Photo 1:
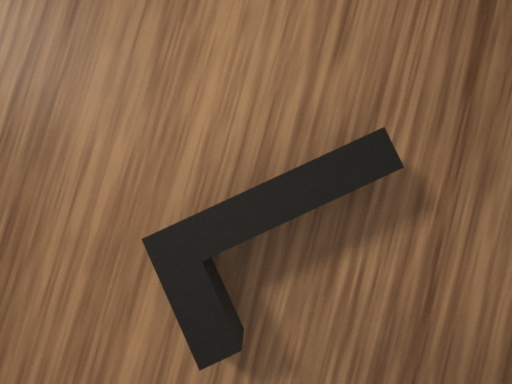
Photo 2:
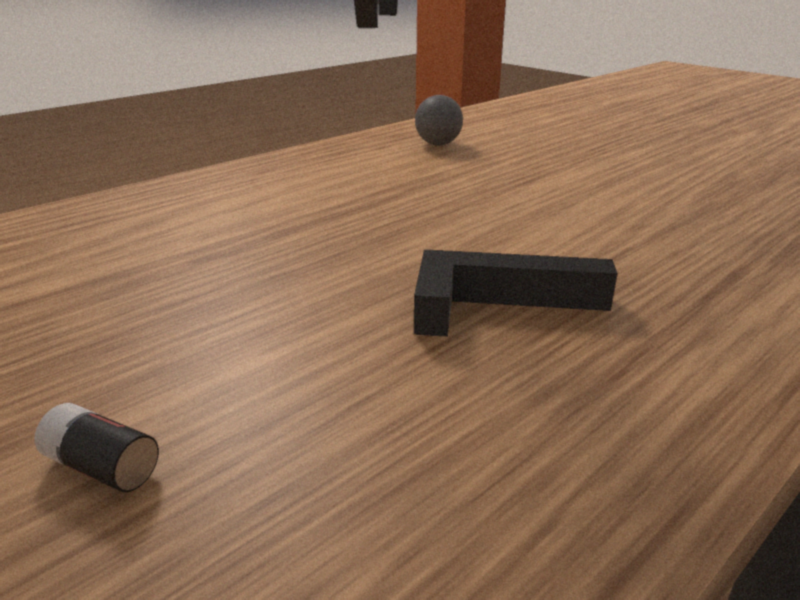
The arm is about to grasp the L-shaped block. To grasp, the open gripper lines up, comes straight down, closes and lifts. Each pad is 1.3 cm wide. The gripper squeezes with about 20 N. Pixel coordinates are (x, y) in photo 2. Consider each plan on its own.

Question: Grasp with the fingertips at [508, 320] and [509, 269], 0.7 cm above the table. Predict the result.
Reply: It's held firmly, and lifts cleanly.

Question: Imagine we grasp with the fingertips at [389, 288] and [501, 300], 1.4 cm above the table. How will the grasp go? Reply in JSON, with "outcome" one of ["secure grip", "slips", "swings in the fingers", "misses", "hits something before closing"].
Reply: {"outcome": "secure grip"}

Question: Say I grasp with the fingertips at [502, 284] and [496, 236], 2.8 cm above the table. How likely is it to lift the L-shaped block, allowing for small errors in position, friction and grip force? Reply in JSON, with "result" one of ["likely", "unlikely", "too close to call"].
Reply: {"result": "too close to call"}

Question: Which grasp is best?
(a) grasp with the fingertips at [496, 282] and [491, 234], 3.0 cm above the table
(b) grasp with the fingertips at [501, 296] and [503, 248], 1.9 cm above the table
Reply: (b)

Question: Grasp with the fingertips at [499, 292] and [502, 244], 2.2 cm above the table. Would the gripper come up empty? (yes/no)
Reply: no

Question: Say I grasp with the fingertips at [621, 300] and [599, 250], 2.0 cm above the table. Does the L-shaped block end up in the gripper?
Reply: Yes

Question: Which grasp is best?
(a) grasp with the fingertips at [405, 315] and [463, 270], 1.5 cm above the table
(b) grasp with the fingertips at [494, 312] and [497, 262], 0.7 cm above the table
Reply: (b)
